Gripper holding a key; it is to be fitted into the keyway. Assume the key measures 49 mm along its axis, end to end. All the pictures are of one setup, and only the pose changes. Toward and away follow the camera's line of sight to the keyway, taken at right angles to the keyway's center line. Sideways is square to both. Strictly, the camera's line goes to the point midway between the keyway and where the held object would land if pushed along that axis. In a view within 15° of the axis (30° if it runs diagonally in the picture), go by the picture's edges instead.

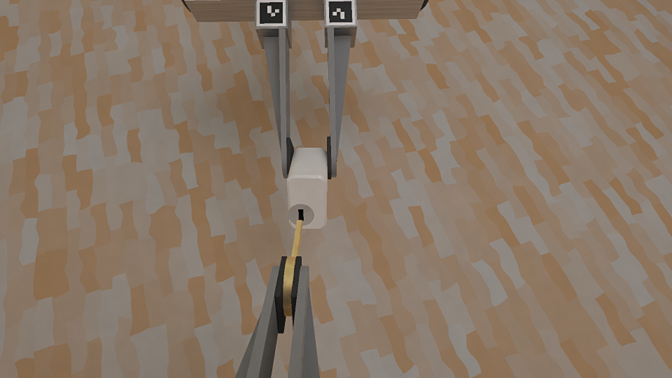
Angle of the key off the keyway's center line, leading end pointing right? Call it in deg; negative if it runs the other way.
0
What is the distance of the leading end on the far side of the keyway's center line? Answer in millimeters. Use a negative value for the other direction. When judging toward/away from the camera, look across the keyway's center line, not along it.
0
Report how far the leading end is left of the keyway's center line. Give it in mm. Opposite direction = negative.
0
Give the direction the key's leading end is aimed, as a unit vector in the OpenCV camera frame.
[-0.01, -0.50, 0.86]
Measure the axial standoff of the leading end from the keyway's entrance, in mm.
6 mm

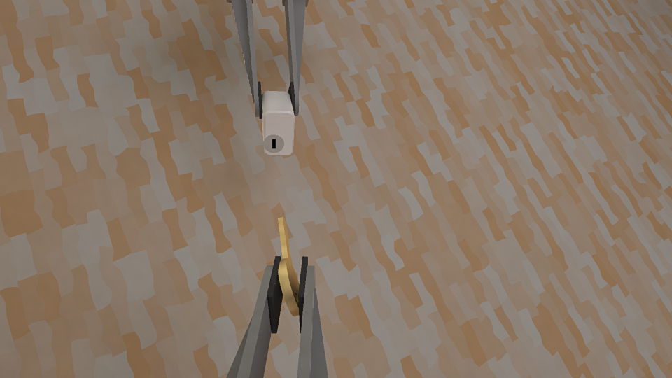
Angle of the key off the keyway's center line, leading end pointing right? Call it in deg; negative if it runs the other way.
-1
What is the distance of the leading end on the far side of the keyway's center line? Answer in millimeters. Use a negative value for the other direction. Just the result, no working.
2
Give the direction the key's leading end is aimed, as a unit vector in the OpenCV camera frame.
[-0.21, -0.55, 0.81]
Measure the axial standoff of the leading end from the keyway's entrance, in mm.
66 mm

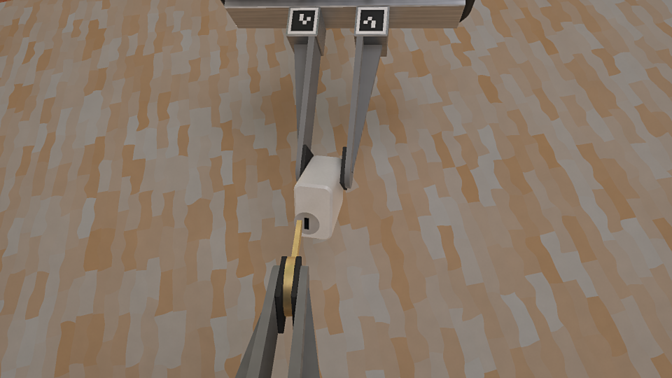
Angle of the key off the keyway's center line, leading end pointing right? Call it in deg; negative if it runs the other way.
-11
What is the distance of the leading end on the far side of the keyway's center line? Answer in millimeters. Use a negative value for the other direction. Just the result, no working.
-2
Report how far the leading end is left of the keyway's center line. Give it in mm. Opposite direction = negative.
3
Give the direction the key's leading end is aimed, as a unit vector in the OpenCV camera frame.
[-0.01, -0.50, 0.86]
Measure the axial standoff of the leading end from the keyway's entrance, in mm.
3 mm

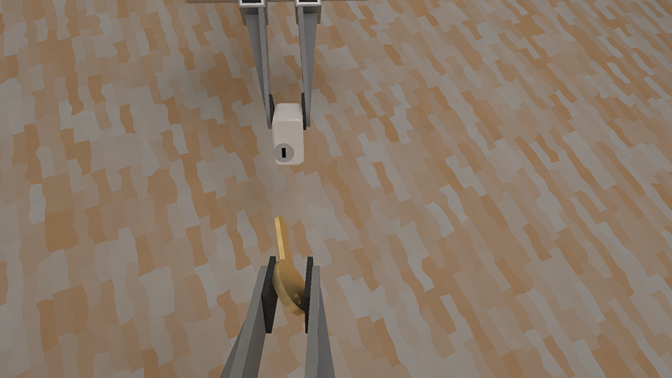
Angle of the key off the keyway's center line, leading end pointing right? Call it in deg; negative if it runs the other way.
-9
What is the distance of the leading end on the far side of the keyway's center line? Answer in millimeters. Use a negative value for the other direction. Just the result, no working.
4
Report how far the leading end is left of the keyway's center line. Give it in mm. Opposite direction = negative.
-1
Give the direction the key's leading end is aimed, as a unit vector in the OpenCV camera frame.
[-0.23, -0.58, 0.78]
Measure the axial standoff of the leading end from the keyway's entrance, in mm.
61 mm

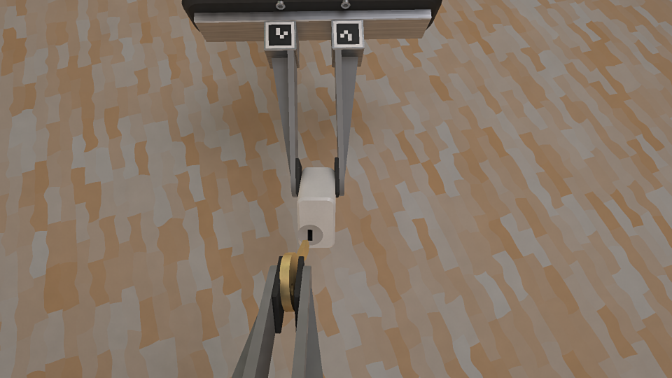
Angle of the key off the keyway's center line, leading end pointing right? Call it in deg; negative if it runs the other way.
6
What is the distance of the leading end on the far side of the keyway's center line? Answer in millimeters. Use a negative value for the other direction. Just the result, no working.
1
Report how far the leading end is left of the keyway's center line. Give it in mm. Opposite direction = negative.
1
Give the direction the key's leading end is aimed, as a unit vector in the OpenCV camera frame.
[0.06, -0.18, 0.98]
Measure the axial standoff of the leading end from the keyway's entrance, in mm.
6 mm

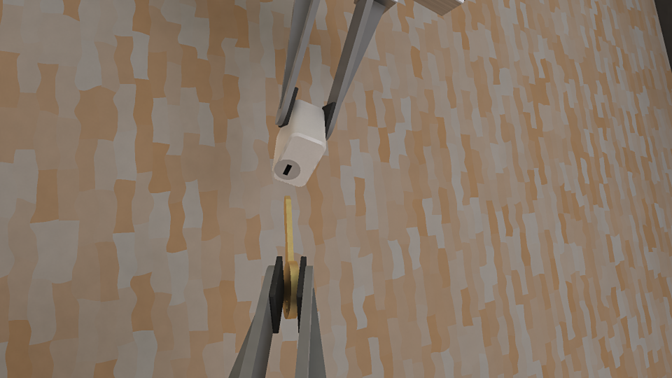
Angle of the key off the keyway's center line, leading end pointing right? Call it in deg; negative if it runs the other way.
-6
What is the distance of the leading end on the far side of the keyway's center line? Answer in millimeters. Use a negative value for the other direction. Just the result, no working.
-3
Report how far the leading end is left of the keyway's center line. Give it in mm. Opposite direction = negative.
-1
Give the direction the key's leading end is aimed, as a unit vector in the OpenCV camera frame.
[-0.11, -0.85, 0.52]
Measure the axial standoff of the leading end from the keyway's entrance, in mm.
22 mm
